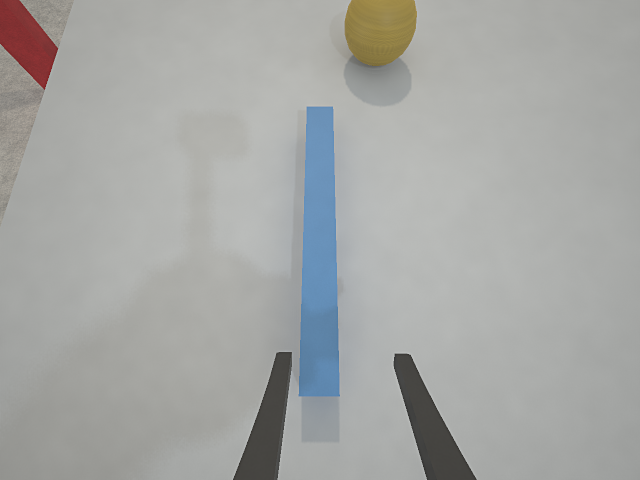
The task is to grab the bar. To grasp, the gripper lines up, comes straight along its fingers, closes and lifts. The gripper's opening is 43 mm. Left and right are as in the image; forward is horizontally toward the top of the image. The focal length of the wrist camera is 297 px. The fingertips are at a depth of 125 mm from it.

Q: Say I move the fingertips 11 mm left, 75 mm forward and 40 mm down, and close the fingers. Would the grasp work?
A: Yes.

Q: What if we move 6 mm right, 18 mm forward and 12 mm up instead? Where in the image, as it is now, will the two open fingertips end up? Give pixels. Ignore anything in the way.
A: (306, 308) and (411, 309)

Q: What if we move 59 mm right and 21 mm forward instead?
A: (424, 307) and (520, 308)

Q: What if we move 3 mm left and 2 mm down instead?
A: (286, 357) and (386, 359)

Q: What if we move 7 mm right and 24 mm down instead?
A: (310, 359) and (396, 361)
